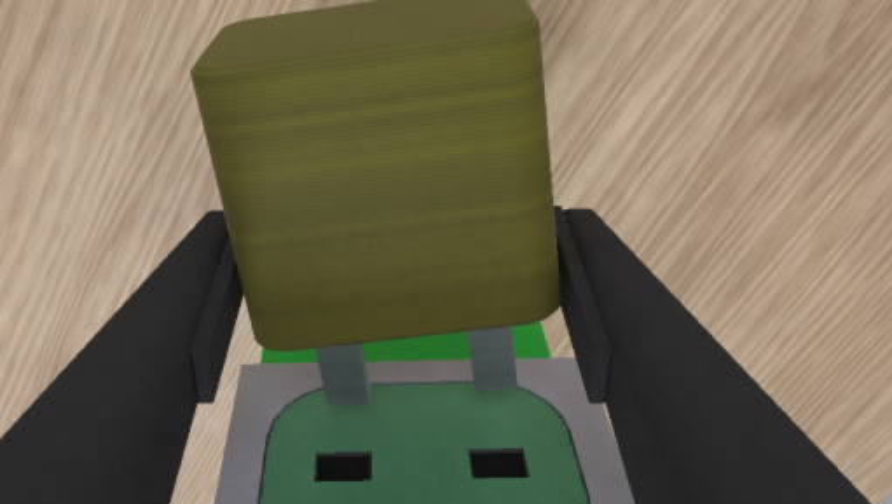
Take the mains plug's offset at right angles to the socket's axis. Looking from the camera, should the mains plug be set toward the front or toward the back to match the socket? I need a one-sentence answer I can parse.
It should be set toward the front.

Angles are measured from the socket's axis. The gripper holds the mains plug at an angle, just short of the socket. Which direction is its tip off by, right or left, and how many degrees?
Right, 7.7 degrees

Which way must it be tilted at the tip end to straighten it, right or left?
left

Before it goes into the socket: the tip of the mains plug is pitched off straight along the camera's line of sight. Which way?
Toward the lens

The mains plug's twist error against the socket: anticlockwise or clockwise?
The twist error is clockwise.
